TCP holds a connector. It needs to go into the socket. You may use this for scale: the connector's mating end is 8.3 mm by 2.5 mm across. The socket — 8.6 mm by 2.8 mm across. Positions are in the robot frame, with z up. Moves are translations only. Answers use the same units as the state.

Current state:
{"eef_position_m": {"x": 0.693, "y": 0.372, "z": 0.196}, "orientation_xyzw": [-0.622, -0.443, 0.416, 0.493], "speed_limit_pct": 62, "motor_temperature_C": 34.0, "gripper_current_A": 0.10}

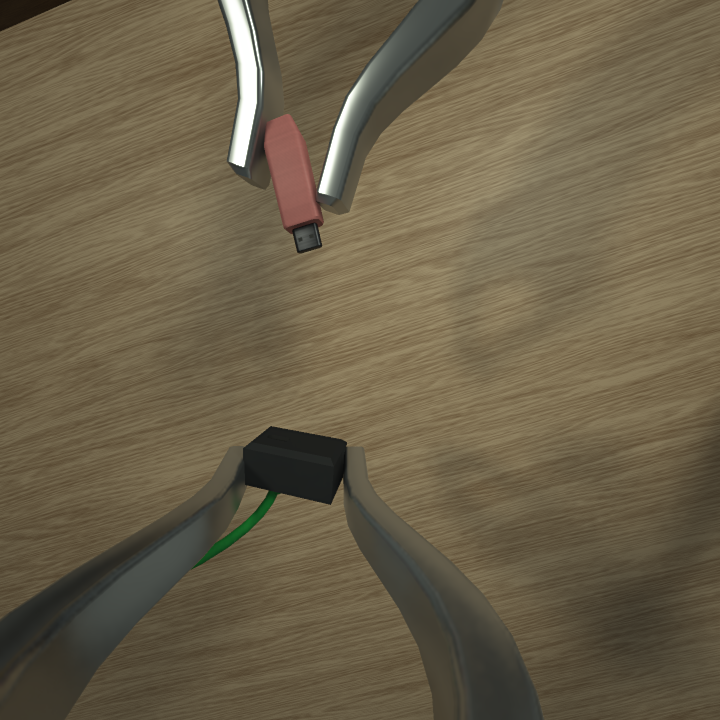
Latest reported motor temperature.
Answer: 34.0 C

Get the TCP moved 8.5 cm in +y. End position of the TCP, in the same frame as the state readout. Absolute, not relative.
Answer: {"x": 0.693, "y": 0.457, "z": 0.196}
